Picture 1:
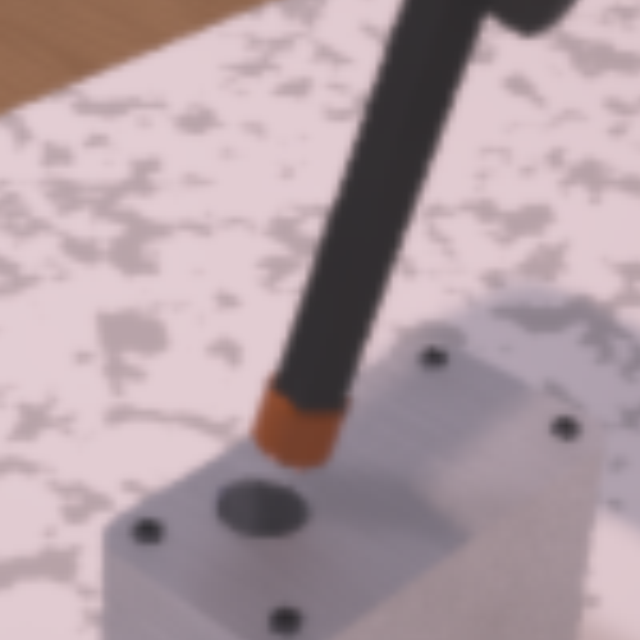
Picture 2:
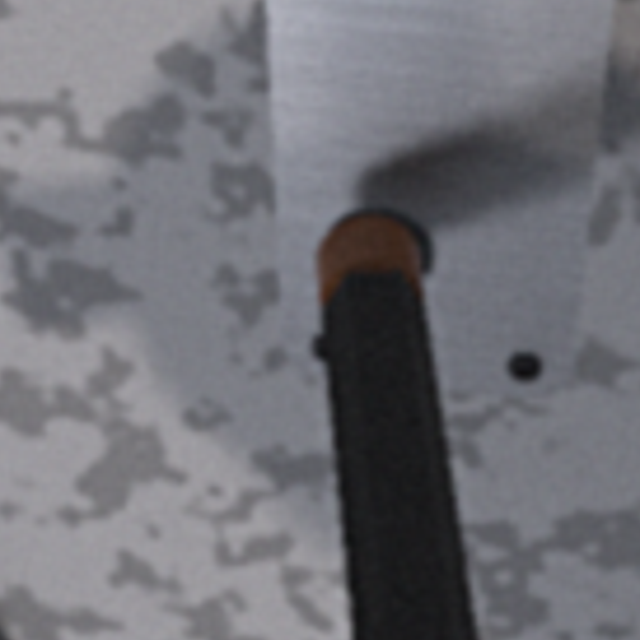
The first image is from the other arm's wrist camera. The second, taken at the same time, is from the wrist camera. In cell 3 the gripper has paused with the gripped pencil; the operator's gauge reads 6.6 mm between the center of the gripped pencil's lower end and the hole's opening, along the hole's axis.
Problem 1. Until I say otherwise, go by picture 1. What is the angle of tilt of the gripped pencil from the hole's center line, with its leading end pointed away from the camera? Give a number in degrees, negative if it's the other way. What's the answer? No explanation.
5
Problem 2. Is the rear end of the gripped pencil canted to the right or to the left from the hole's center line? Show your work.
Leading end at [290, 444]
50 mm back along its center line: [402, 125]
If it were straight, that would be at [315, 92]
The difference has a component of 87.9 px to the right
At about 8.55 px/mm, that's 87.9 / 8.55 = 10.3 mm
Its rear end leans asin(10.3 / 50) = 12° that way, so its leading end points to the left
Answer: right
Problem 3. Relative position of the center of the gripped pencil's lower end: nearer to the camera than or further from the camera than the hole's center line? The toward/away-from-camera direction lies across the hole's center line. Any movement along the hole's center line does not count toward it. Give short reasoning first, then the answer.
Picture 1: leading end at [290, 444], hole at [263, 506]
Picture 2: leading end at [365, 253], hole at [380, 253]
Let g be the gap along the axis, d the offset away from picture 1's camera, and s the offset to the right in picture 1
s ≈ 2.9 mm
In picture 1 it looks 7.9 mm out along the axis: 0.8 g + 0.6 d = 7.9
In picture 2 it looks 0.3 mm out along the axis: 0.64 g - 0.5 d - 0.58 s = 0.3
Solving: g = 6.6 mm, d = 4.4 mm
Answer: further
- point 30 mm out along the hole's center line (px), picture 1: [276, 304]
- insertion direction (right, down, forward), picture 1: [-0.06, 0.91, 0.41]
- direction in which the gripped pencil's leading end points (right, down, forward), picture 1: [-0.26, 0.83, 0.48]
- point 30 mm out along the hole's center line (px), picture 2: [339, 442]
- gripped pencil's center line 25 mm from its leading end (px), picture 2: [385, 404]
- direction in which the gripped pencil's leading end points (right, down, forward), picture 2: [-0.08, -0.70, 0.70]
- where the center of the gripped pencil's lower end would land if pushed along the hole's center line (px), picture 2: [374, 214]
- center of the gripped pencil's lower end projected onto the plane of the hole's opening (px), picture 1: [287, 486]
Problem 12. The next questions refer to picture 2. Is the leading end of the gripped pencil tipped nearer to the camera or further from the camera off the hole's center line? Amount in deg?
6° further
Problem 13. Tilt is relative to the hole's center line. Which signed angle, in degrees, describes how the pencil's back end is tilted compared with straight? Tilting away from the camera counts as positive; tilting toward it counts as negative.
-6°
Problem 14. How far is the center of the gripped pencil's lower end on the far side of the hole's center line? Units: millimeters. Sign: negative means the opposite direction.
-5.1
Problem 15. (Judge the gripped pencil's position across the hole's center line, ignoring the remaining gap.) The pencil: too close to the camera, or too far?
Too close
